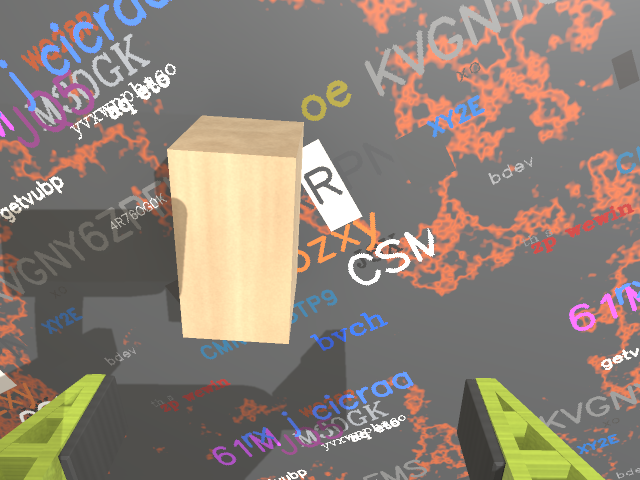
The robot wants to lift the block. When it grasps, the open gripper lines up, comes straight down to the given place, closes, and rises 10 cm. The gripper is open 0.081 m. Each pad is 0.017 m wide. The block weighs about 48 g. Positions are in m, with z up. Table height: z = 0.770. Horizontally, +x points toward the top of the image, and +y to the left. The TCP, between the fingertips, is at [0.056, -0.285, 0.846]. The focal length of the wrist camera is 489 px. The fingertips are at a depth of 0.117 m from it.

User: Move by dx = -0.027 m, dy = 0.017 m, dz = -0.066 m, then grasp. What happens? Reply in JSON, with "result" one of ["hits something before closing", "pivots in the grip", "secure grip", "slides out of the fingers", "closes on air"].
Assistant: {"result": "closes on air"}
